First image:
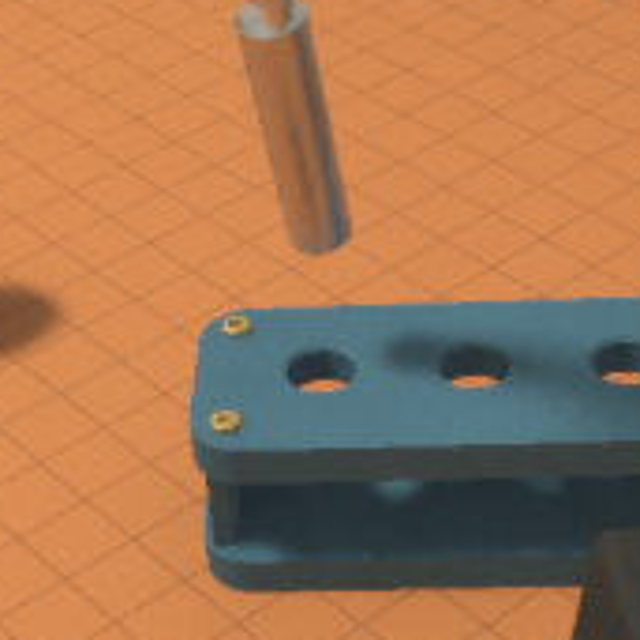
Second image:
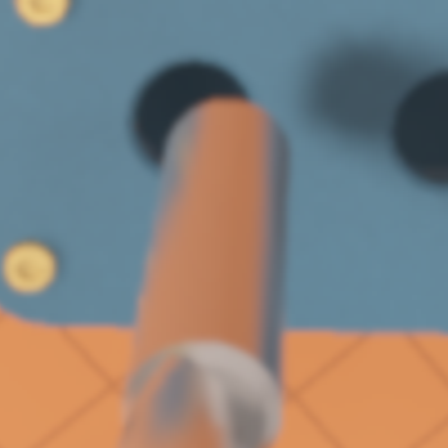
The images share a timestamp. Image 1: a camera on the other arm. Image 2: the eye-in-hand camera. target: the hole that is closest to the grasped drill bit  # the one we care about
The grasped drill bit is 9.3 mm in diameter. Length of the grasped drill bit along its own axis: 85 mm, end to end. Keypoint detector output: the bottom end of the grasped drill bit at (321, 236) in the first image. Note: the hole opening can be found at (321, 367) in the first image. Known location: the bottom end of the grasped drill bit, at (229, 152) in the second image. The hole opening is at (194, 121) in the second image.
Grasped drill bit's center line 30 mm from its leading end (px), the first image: (281, 62)
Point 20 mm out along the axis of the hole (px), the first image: (313, 252)
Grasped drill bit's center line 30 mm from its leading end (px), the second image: (208, 351)
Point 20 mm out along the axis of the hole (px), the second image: (211, 185)
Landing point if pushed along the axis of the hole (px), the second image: (210, 90)
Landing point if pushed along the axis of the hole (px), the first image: (329, 356)
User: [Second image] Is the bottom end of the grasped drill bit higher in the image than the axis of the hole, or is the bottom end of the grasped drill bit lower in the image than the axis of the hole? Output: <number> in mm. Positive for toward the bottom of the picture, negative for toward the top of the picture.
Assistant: -3
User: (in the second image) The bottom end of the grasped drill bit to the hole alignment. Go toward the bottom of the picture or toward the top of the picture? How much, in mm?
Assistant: Down, 3 mm
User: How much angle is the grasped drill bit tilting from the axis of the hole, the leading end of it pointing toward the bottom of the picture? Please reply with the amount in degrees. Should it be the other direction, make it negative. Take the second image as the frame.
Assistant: -9
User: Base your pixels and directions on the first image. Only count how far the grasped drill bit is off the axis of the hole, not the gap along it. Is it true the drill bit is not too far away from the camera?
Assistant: No
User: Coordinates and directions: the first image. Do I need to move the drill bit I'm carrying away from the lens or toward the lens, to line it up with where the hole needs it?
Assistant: I need to move it toward the lens.
